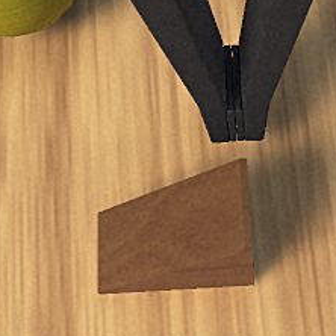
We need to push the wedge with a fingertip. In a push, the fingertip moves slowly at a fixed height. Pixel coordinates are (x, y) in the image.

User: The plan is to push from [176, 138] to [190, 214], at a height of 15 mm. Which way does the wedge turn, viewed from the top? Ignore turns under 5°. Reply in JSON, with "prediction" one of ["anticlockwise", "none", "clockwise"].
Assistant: {"prediction": "none"}
